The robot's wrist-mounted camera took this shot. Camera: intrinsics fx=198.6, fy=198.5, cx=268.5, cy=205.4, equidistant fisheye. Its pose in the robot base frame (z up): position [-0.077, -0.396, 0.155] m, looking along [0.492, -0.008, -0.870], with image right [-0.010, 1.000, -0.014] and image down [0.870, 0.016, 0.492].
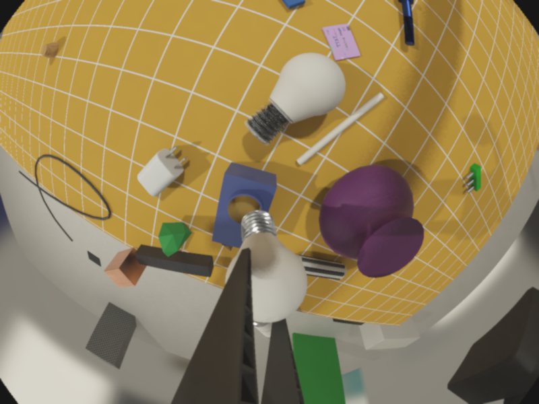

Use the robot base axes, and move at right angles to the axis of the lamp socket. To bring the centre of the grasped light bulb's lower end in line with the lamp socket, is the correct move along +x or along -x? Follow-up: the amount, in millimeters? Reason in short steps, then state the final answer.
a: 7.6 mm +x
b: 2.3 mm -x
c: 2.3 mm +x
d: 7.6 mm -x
Move right ≈ -11.6 mm, along [0.18, 0.98, 0.00]
Move to the far side ≈ -5.6 mm, along [0.98, -0.18, 0.00]
x: -11.6 × 0.18 + -5.6 × 0.98 = -7.6 mm
Answer: d
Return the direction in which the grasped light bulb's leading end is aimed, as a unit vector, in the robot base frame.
[-0.10, -0.15, -0.98]
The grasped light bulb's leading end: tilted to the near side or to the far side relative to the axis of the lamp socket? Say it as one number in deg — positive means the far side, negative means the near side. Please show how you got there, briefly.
If it were straight, the grasped light bulb would be seen about 35° from end-on
It's seen about 40° from end-on
Its back end leans 40 - 35 = 5° to the far side, so its leading end points to the near side
Answer: -5
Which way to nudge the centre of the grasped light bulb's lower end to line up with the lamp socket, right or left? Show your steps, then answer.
Leading end at (257, 222), lamp socket at (244, 210)
Gap along the axis ≈ 5.1 mm
Pushed straight in, it lands at (257, 218)
Its miss has a component of 14.6 px right
Scale that way ≈ 1.25 px/mm
Offset = 14.6 / 1.25 = 11.7 mm
Answer: left
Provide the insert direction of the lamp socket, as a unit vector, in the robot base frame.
[0.00, 0.00, -1.00]
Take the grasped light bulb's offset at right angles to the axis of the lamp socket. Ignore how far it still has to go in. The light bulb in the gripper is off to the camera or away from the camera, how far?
Away from the camera, 5.6 mm.
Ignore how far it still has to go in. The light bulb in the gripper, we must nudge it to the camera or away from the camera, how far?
To the camera, 5.6 mm.
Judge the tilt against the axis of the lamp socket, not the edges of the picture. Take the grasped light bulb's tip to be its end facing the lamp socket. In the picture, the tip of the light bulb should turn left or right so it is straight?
right
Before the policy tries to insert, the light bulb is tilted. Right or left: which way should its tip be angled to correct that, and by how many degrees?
Right, 10 degrees
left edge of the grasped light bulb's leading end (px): (242, 221)
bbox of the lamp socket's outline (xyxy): [227, 195, 261, 224]
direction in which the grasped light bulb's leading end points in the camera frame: [-0.14, -0.57, 0.81]
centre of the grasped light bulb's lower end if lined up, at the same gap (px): (243, 214)
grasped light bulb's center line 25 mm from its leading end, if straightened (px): (255, 243)
